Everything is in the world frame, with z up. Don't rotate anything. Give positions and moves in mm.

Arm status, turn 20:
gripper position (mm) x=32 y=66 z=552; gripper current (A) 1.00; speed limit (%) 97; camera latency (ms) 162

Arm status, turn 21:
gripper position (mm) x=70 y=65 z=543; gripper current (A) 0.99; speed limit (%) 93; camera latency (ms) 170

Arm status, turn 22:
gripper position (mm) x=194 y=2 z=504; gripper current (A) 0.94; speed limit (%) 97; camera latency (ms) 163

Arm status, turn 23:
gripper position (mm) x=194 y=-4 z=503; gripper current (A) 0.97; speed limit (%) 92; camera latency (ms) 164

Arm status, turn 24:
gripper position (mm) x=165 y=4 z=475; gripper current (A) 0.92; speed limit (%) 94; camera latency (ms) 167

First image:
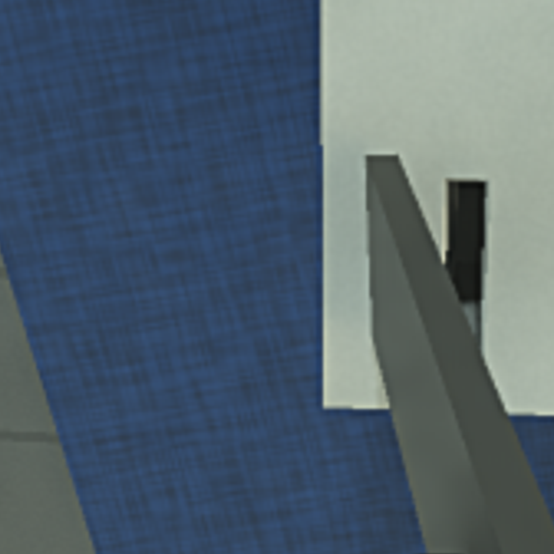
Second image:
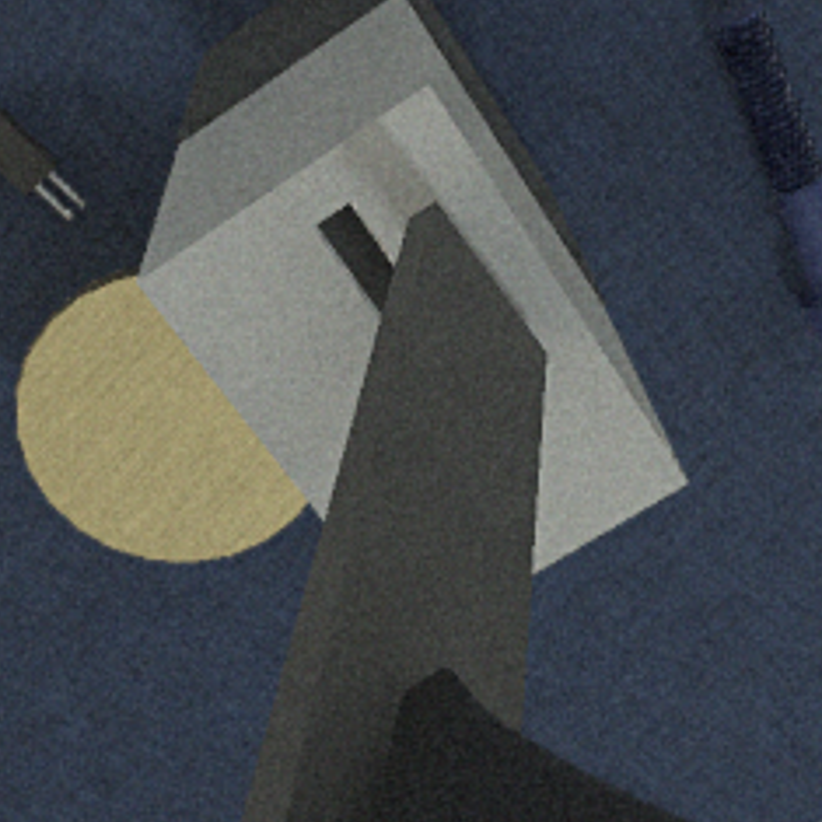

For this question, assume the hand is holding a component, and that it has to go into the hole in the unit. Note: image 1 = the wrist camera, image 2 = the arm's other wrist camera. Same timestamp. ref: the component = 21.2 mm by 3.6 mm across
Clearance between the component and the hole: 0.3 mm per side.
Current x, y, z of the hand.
x=165 y=4 z=475

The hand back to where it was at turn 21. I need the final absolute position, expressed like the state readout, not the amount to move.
x=70 y=65 z=543

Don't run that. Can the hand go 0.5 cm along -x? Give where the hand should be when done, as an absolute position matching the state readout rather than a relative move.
x=160 y=4 z=475
